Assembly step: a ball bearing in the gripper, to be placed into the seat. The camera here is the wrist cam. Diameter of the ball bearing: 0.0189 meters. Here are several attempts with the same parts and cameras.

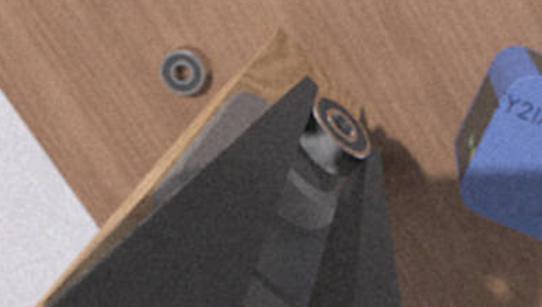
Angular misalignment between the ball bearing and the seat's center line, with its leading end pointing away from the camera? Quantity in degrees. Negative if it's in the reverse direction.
0

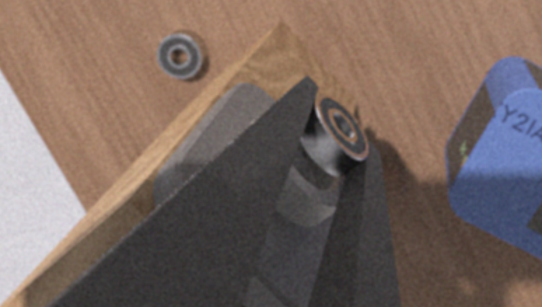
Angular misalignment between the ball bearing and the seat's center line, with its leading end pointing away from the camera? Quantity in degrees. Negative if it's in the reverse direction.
0

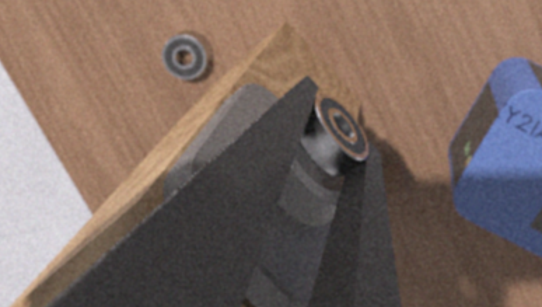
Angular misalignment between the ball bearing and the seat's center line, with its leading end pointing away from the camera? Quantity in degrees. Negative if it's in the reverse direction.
0

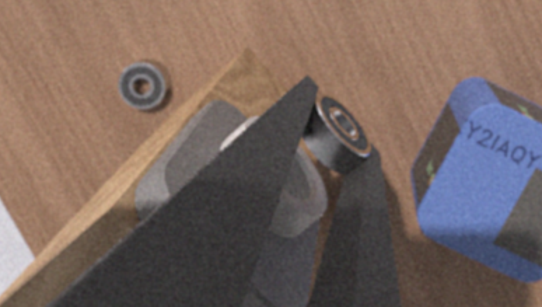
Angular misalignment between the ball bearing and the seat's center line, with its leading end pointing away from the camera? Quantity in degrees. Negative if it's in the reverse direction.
4

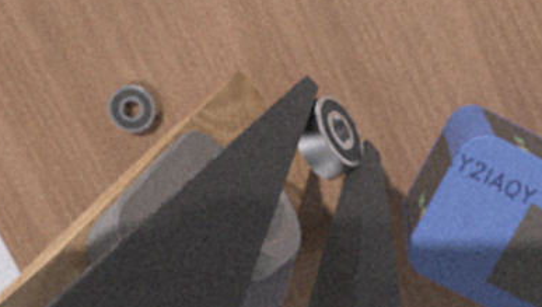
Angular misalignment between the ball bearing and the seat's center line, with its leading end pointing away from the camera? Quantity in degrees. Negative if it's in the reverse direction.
10

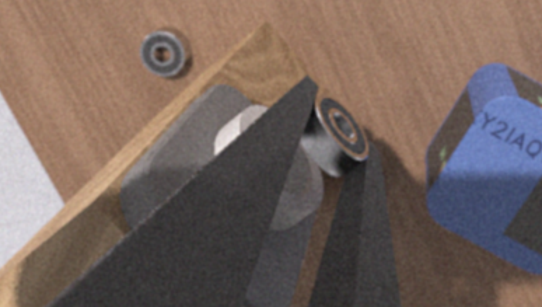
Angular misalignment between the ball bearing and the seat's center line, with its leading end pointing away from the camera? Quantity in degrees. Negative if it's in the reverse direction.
0

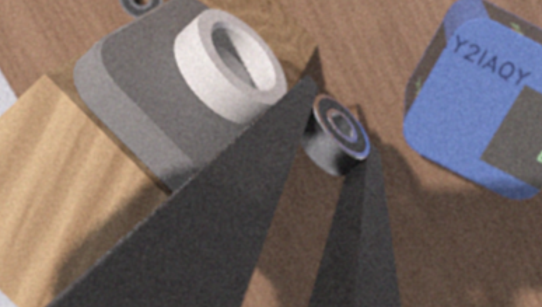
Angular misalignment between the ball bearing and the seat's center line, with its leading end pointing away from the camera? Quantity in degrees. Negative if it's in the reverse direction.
1

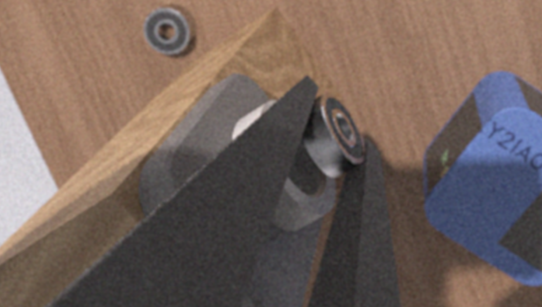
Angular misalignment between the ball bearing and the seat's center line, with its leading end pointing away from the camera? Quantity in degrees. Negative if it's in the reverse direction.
-1
